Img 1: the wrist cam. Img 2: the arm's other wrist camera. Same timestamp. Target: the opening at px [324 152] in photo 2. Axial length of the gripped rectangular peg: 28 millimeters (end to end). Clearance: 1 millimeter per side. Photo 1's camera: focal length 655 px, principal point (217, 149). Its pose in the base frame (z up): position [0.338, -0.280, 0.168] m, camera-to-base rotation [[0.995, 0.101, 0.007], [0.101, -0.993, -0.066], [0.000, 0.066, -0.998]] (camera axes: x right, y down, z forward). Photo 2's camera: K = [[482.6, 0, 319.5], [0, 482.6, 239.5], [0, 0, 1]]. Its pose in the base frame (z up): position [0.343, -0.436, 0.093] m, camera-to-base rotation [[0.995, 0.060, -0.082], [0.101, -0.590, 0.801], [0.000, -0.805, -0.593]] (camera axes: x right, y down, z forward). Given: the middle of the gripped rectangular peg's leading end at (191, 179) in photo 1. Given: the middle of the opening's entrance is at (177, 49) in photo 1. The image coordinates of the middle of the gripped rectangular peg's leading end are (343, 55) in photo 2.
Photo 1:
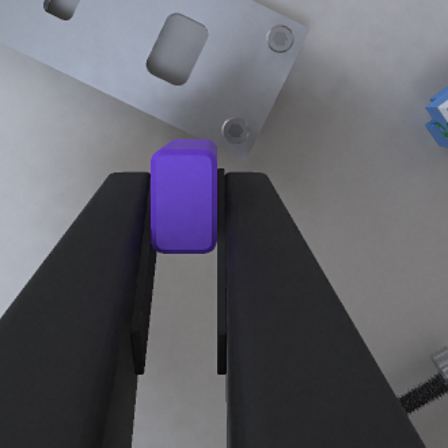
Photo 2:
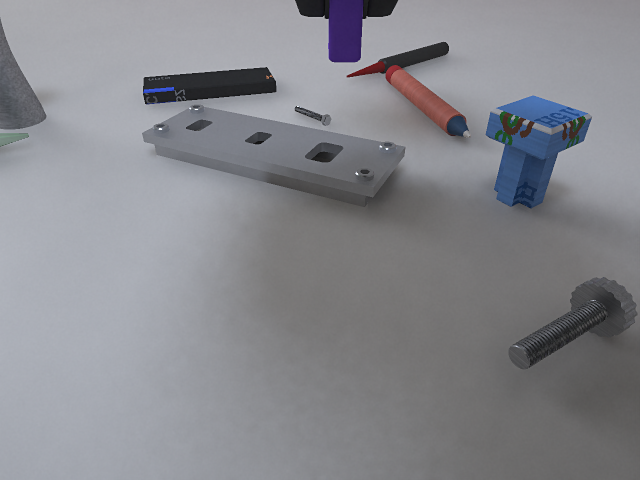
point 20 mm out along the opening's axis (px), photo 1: (171, 41)
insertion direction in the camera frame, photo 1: [0.00, -0.07, 1.00]
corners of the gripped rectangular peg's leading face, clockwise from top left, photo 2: (330, 49), (355, 49), (358, 62), (331, 62)
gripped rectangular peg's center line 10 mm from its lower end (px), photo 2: (344, 18)
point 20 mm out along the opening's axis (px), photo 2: (324, 101)
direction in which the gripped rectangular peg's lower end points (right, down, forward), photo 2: [0.00, 0.81, 0.59]
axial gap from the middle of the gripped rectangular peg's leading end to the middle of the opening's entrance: 43 mm
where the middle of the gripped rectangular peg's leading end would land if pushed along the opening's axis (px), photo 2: (340, 186)
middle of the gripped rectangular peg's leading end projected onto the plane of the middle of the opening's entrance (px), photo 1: (198, 159)
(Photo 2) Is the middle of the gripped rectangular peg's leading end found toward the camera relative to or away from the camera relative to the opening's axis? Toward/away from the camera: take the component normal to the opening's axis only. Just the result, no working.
toward
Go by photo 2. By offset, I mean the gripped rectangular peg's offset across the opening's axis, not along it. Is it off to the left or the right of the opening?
right
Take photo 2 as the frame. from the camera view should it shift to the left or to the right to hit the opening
to the left
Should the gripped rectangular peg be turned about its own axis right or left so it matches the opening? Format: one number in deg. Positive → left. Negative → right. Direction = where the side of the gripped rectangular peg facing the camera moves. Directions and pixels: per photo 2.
26
